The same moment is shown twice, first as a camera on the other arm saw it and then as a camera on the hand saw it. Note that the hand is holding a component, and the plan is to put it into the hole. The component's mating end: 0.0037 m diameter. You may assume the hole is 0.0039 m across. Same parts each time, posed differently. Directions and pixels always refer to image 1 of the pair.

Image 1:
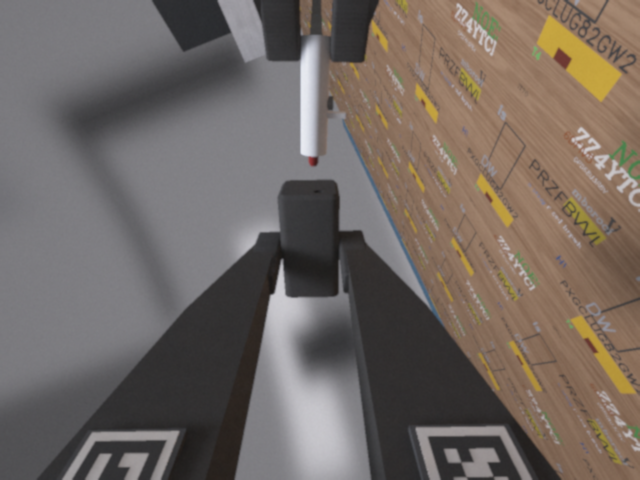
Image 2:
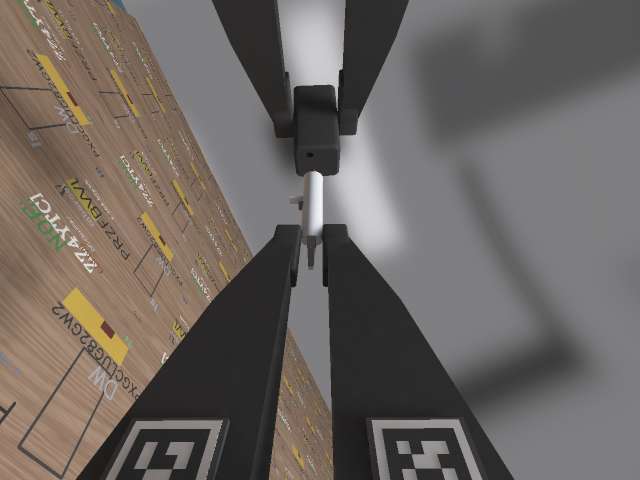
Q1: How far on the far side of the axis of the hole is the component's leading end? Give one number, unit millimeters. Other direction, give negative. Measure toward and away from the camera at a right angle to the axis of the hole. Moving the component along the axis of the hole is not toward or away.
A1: 0.5
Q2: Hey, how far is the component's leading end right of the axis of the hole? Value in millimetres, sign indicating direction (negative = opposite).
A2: -1.6
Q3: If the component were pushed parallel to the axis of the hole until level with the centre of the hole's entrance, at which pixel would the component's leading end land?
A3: (314, 191)

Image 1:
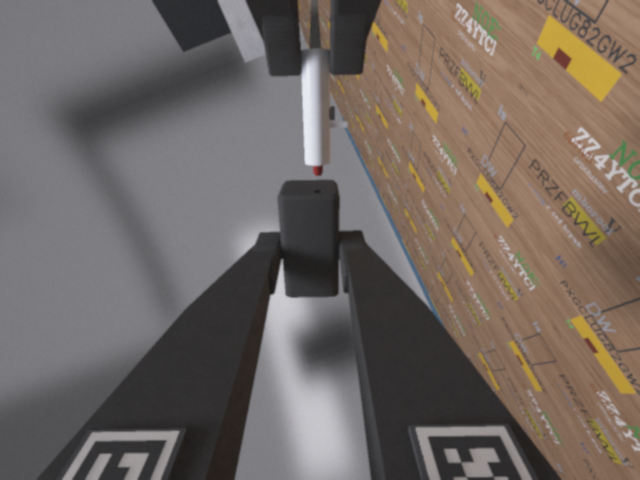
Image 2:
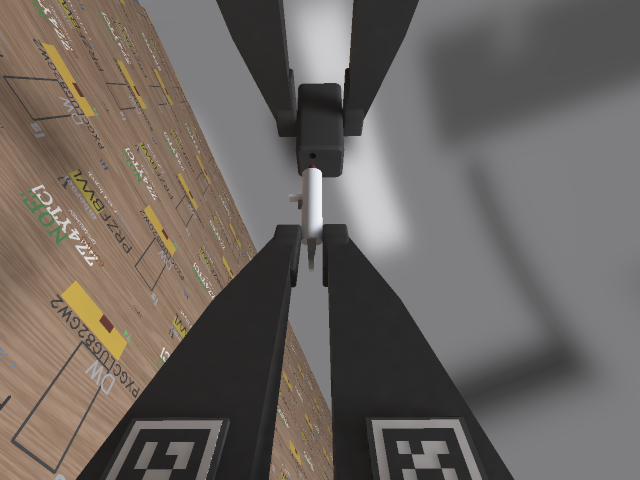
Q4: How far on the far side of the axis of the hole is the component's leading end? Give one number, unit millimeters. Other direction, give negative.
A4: 0.1
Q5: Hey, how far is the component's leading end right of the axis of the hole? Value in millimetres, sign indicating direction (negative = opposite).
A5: 0.0
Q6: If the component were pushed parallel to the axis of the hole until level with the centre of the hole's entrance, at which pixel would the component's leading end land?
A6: (318, 191)

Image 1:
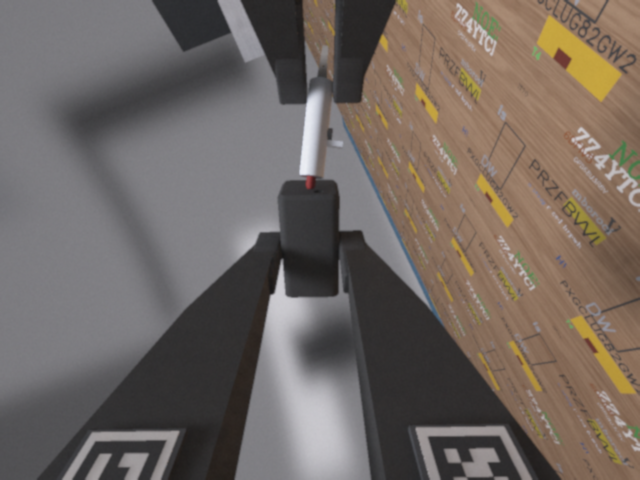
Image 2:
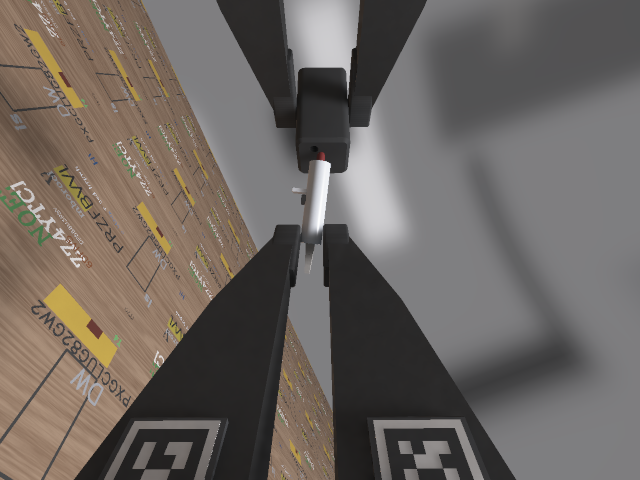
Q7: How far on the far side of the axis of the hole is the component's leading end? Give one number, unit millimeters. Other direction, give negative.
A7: 1.8
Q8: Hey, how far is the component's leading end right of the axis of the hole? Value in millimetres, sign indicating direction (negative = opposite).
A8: -3.1
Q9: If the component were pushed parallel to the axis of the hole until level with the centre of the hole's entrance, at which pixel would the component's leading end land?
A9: (310, 190)

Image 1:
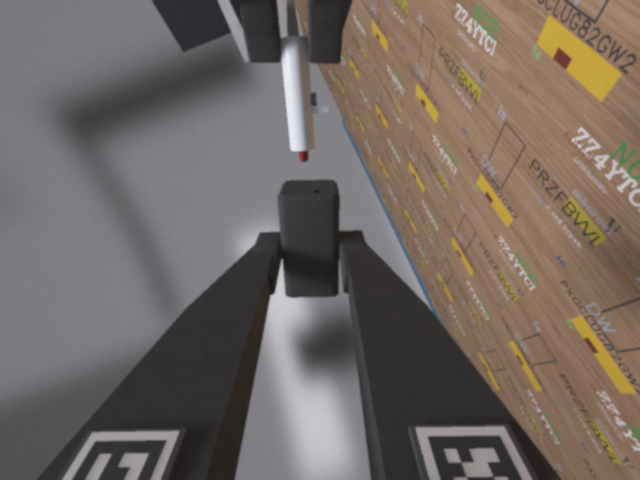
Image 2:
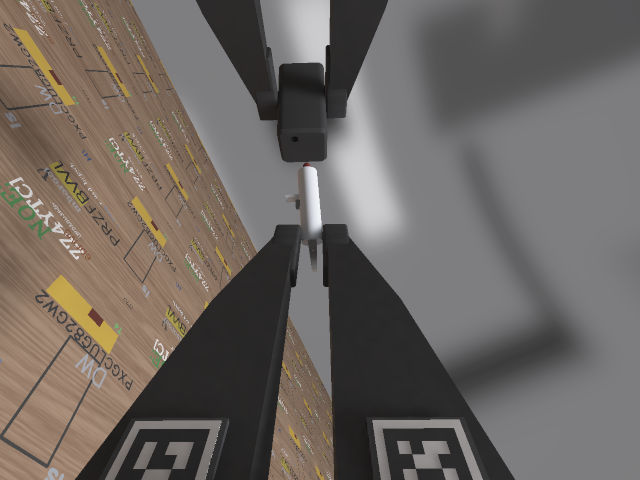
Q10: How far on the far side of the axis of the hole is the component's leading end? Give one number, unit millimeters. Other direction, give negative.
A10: 5.8
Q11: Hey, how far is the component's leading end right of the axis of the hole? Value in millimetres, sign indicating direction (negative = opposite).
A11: -5.1
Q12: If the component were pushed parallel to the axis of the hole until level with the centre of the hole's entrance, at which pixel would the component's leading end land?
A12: (305, 187)

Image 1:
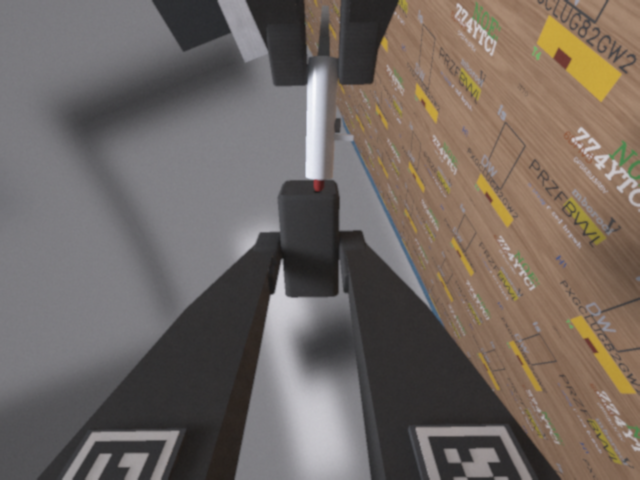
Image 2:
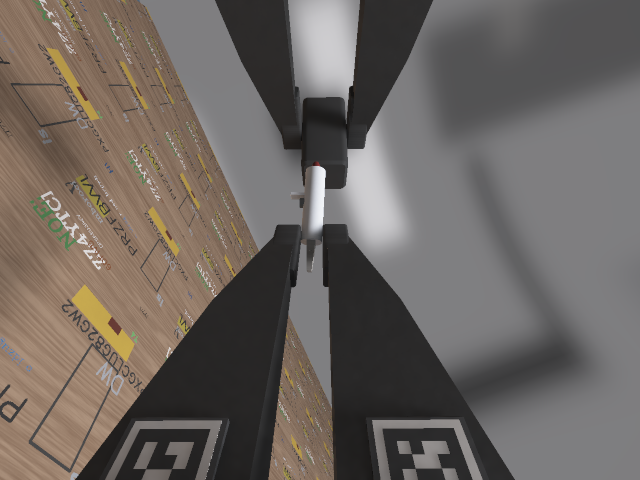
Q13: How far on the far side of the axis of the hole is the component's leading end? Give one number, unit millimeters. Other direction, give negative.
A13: -9.8
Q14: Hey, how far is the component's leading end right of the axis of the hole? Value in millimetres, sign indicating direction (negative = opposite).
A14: 0.2
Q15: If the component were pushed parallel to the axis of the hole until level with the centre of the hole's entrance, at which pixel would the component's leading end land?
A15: (319, 199)

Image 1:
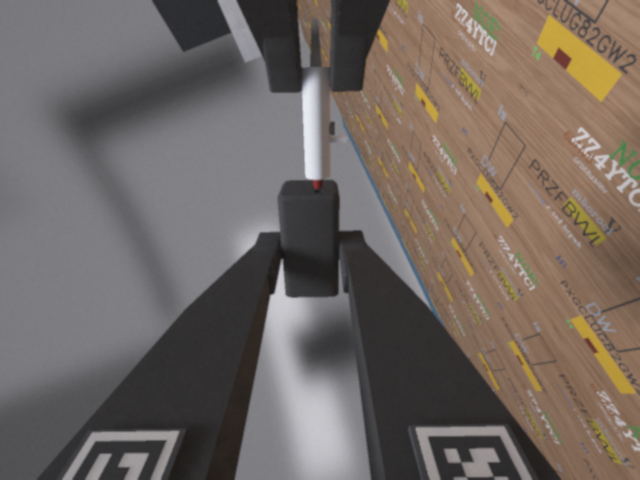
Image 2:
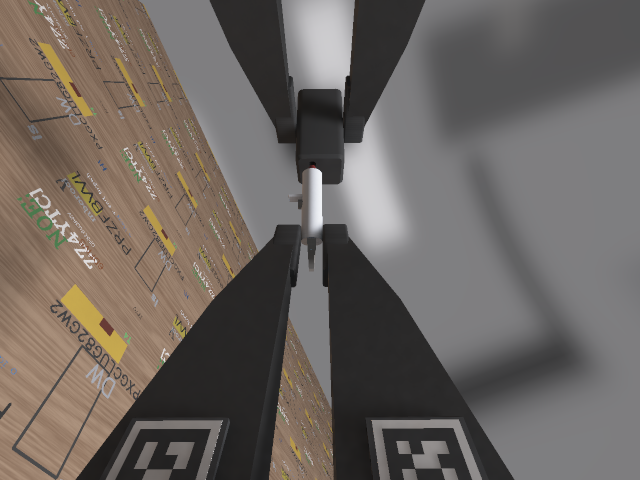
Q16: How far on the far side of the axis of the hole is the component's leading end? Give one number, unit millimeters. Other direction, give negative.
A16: 0.0
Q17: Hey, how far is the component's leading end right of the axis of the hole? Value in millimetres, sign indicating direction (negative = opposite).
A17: 0.0
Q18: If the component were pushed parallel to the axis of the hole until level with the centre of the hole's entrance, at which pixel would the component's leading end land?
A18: (318, 191)
